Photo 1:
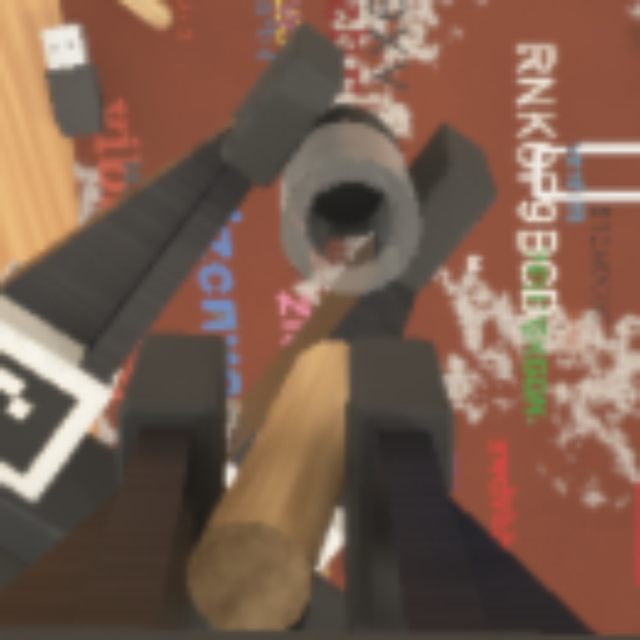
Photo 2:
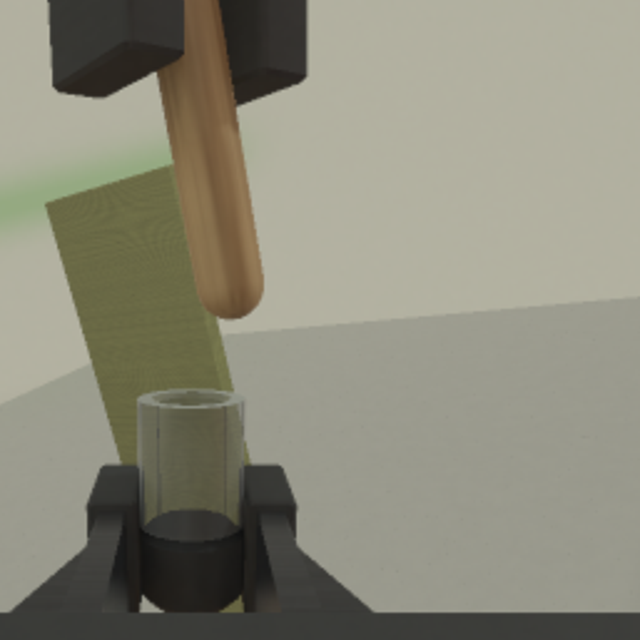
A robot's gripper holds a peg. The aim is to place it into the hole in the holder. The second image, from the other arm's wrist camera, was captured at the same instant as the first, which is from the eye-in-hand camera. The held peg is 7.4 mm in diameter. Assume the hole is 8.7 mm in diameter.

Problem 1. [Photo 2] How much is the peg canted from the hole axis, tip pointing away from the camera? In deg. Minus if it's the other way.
0

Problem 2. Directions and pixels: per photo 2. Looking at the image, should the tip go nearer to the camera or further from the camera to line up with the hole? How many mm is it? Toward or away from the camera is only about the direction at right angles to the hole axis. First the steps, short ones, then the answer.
Photo 2: tip at (236,318), hole at (191,398)
Photo 1: tip at (336,372), hole at (350,227)
Let g be the gap along the axis, d the offset away from photo 2's camera, and s the offset to the right in photo 2
s ≈ 5.2 mm
In photo 2 it looks 8.7 mm out along the axis: 0.98 g + 0.17 d - 0.01 s = 8.7
In photo 1 it looks 13.0 mm out along the axis: 0.29 g - 0.68 d + 0.67 s = 13.0
Solving: g = 10.6 mm, d = -9.5 mm
Answer: 9.5 mm further
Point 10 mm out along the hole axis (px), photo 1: (354,258)
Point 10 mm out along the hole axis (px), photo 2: (191,318)
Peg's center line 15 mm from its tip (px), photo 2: (211,177)
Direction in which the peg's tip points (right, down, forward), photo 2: [0.19, 0.96, 0.21]
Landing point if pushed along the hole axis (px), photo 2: (235,412)
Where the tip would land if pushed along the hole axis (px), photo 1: (333,331)

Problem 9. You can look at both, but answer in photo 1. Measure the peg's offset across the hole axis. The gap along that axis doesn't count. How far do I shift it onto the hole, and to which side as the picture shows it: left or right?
2.6 mm to the right

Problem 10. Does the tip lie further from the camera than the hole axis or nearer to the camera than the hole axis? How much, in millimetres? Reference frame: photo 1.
10.5 mm further

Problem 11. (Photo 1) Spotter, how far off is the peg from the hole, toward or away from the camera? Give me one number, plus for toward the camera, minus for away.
-10.5 mm
